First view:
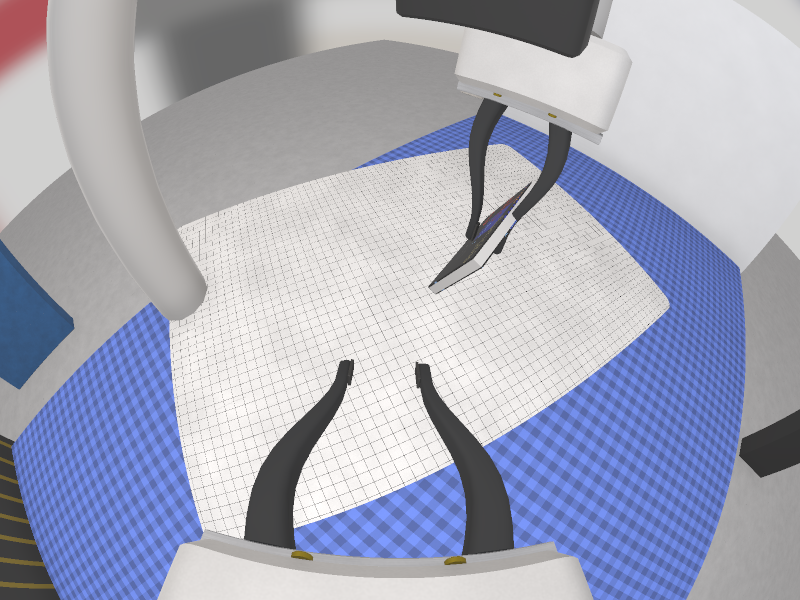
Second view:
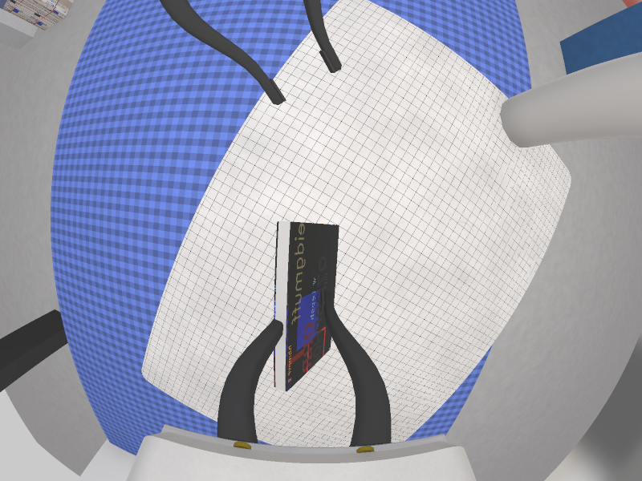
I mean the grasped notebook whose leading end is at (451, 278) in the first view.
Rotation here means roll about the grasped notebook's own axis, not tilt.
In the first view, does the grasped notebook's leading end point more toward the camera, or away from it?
toward
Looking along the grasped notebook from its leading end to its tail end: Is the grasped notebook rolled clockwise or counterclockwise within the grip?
clockwise
